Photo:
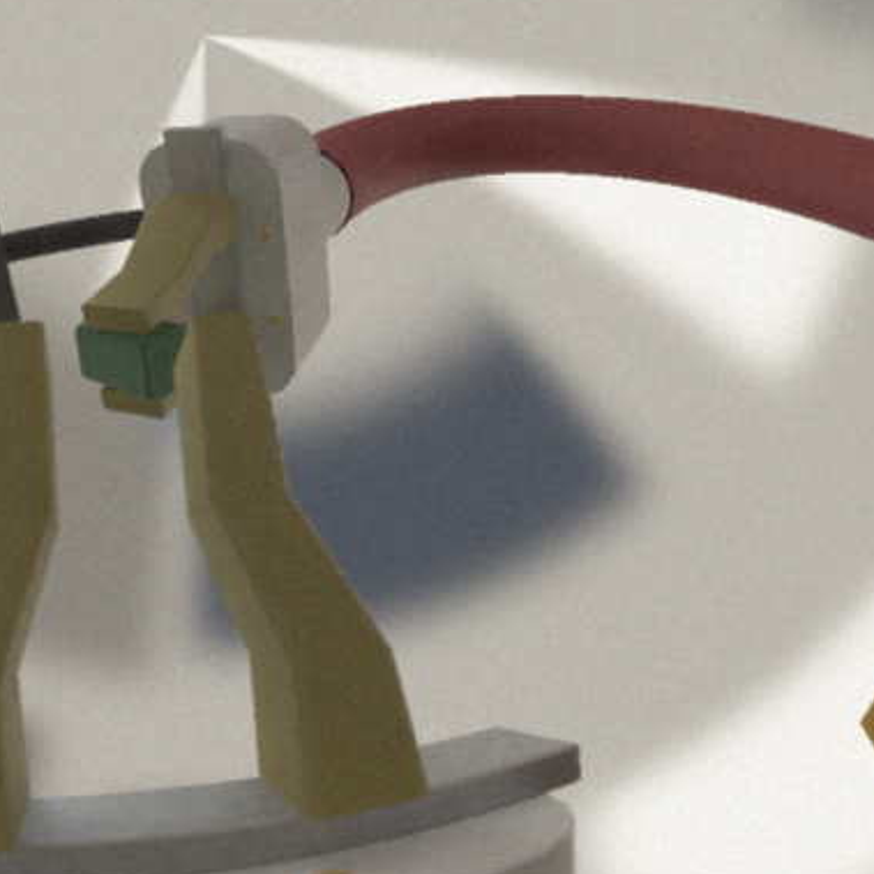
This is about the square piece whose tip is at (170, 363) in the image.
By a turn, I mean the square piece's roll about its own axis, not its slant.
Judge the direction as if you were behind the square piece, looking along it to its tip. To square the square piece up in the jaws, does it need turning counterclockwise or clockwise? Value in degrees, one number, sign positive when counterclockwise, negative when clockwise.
-7

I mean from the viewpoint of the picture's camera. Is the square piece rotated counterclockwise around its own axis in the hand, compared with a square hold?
No

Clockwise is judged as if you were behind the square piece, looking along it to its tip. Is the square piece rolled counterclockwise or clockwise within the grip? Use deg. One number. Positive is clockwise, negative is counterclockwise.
-7

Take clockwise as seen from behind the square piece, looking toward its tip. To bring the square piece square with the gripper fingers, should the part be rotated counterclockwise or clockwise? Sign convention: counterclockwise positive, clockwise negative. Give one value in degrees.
-7

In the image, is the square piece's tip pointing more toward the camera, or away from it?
Toward
